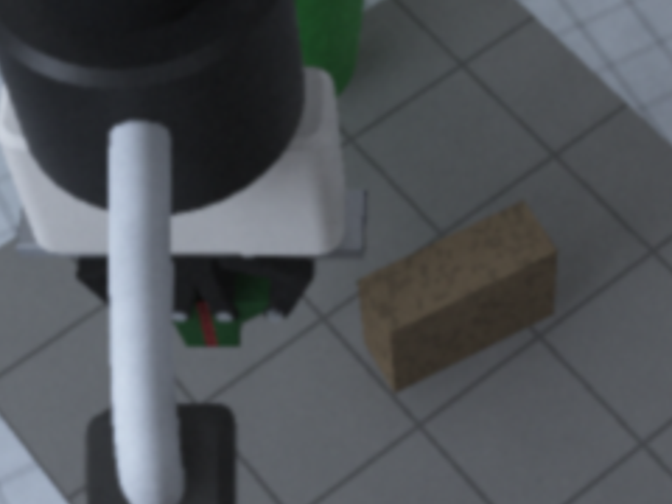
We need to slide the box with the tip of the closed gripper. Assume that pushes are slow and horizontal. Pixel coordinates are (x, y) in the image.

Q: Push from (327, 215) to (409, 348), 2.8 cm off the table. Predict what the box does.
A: It slides, and turns counterclockwise by about 60° (seen from above).
